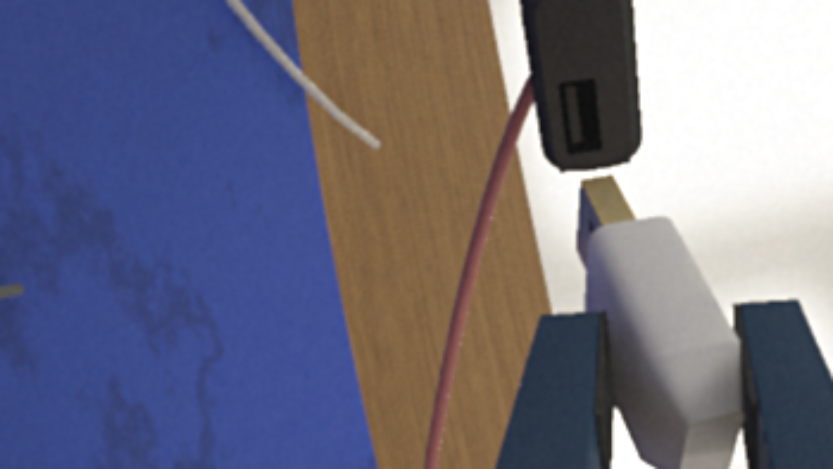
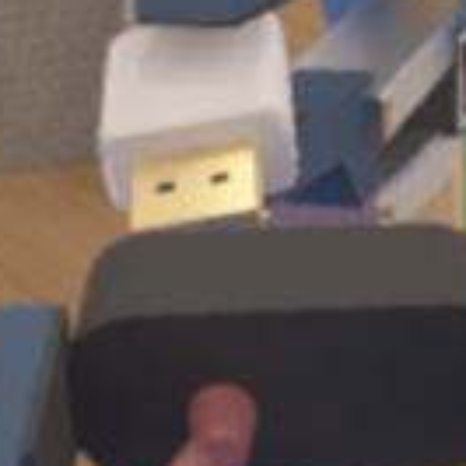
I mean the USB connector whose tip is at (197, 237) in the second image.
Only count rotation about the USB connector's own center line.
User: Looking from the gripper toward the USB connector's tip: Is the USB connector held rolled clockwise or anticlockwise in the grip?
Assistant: Clockwise
